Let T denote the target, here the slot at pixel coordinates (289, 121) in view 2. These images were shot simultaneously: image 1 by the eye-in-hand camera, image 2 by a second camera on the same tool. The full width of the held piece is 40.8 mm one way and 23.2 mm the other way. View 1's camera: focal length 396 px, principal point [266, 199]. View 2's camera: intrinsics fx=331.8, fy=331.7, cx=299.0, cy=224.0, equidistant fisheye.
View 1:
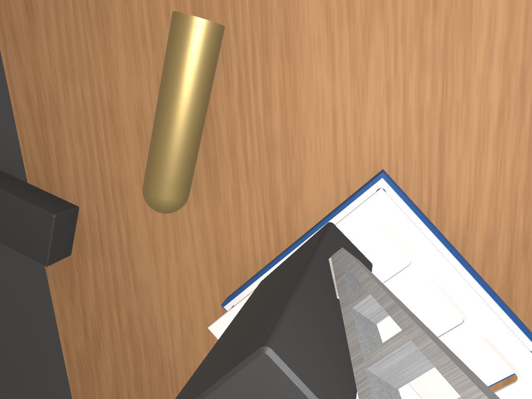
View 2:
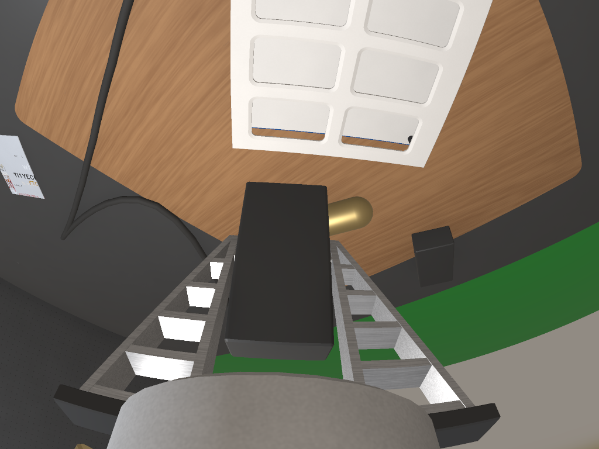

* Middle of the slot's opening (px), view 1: [358, 268]
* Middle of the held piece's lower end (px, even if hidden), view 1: [313, 274]
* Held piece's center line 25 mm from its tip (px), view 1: [299, 305]
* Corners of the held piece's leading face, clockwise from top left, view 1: [261, 283], [330, 222], [371, 264], [298, 321]
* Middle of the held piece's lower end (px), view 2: [285, 197]
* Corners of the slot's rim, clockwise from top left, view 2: [252, 99], [330, 106], [323, 142], [251, 136]
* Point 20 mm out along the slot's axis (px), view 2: [288, 142]
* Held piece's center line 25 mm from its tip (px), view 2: [283, 236]
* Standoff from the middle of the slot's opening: 41.7 mm
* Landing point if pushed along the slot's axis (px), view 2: [288, 148]
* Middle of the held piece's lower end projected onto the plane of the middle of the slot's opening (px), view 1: [328, 239]

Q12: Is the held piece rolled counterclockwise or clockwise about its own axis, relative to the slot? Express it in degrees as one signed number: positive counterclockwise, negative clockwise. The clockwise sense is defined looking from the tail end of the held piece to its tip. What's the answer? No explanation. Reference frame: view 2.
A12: 2

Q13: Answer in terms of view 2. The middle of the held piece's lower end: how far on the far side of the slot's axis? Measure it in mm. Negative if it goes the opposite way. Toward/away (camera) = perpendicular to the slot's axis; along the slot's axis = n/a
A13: 20.1

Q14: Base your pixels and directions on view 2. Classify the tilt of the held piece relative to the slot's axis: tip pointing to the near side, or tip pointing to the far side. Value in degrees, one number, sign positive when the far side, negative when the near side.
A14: -1
